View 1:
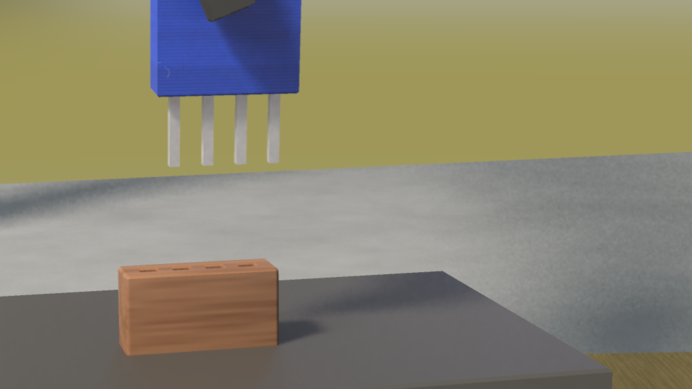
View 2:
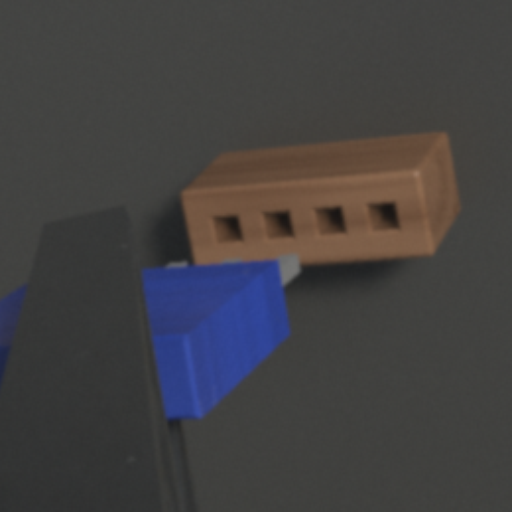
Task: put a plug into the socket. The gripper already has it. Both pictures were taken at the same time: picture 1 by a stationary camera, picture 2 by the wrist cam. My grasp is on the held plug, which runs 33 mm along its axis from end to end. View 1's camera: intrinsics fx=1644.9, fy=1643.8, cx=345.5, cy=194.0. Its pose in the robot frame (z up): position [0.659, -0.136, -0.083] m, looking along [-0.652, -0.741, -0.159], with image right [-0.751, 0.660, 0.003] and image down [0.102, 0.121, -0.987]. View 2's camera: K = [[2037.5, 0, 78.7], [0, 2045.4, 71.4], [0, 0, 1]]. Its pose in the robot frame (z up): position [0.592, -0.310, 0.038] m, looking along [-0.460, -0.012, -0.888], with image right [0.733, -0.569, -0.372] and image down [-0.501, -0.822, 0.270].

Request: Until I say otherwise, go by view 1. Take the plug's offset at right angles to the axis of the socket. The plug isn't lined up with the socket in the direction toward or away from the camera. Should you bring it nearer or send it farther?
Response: Farther
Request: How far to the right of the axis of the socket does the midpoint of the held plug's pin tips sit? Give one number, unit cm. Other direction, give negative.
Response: 0.4
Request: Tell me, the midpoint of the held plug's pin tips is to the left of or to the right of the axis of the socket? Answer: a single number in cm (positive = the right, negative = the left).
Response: 0.4
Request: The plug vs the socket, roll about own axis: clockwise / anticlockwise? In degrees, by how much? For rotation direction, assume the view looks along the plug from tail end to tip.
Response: 0°
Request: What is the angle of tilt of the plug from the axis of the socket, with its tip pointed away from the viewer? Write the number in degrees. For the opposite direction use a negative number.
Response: 6
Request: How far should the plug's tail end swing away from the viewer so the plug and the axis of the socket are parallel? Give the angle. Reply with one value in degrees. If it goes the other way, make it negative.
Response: 6
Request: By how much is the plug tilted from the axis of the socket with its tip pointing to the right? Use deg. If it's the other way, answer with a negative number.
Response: -1
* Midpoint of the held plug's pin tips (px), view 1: (223, 163)
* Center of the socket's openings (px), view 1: (198, 267)
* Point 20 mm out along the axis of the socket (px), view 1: (196, 137)
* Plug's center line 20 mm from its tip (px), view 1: (225, 32)
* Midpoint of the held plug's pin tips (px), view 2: (207, 269)
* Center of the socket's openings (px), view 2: (303, 224)
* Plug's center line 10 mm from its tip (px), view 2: (166, 300)
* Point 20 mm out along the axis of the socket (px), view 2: (237, 304)
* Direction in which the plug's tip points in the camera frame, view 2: [0.39, -0.17, 0.91]
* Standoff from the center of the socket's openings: 1.6 cm
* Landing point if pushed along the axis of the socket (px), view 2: (261, 207)
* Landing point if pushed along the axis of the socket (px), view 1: (224, 268)
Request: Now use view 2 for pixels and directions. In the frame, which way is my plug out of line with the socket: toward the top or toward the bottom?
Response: top
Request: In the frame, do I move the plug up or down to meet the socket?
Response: down
